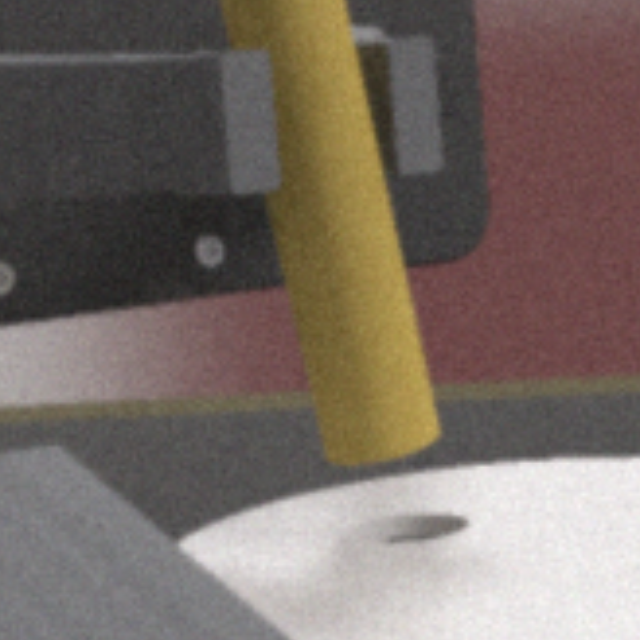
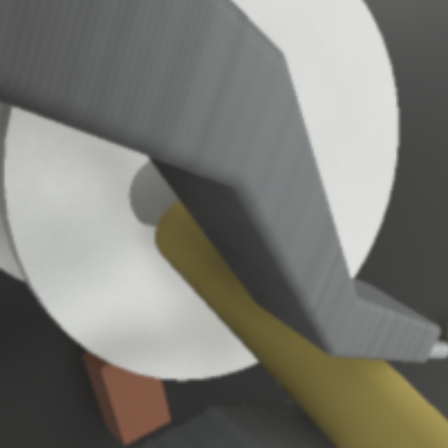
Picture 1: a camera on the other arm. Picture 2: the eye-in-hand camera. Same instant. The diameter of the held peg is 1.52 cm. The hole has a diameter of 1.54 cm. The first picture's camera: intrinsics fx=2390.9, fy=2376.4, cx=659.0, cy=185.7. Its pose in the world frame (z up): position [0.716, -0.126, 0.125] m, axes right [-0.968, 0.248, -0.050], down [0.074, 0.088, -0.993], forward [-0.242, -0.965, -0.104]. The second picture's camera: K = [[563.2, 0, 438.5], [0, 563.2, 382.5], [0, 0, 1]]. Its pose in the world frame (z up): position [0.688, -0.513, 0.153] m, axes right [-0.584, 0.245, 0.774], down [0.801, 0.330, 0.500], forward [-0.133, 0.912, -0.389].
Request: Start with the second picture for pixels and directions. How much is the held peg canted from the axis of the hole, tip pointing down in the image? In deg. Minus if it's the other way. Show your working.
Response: Tip at (193, 231)
50 mm back along its center line: (360, 402)
If it were straight, that would be at (386, 356)
The difference has a component of 53.4 px down in the image
At about 6.26 px/mm, that's 53.4 / 6.26 = 8.5 mm
Its rear end leans asin(8.5 / 50) = 10° that way, so its tip points up in the image
=> -10

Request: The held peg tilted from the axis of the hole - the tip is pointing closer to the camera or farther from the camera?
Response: closer
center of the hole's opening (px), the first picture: (411, 527)
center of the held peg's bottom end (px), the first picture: (382, 443)
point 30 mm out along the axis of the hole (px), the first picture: (398, 304)
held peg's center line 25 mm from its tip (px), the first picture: (342, 263)
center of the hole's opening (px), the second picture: (167, 195)
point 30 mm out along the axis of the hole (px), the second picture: (265, 256)
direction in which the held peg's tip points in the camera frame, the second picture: [-0.69, -0.65, 0.34]
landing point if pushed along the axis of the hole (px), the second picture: (158, 207)
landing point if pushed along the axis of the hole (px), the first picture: (388, 530)
